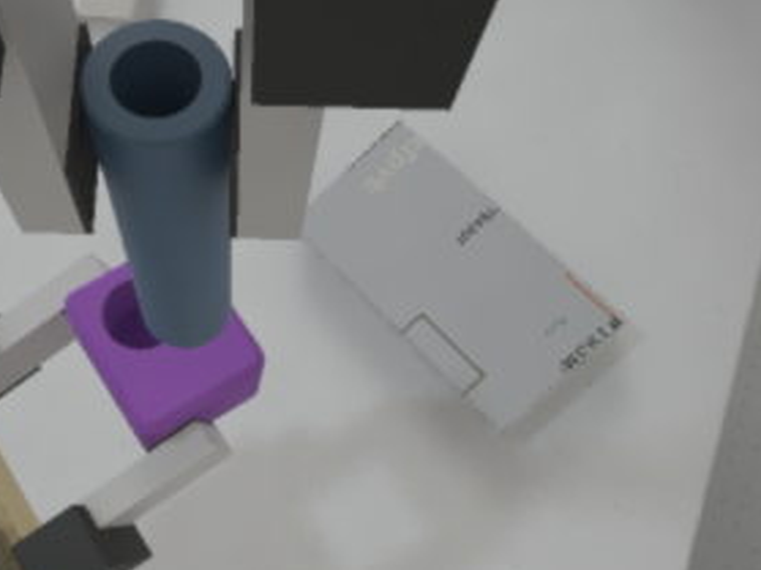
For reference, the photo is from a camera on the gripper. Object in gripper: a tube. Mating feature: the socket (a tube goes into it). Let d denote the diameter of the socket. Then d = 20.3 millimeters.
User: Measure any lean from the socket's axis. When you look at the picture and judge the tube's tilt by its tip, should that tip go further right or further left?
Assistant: The tip should go further left.
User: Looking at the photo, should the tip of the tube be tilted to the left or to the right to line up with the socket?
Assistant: To the left.
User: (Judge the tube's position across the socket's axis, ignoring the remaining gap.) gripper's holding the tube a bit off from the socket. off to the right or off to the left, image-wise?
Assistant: to the right
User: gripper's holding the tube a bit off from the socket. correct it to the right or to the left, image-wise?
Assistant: to the left
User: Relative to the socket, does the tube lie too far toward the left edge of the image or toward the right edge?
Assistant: It lies too far toward the right edge.
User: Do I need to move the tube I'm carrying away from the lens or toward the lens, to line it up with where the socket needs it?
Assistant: I need to move it away from the lens.
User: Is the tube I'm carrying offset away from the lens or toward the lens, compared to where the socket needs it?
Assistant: It's offset toward the lens.
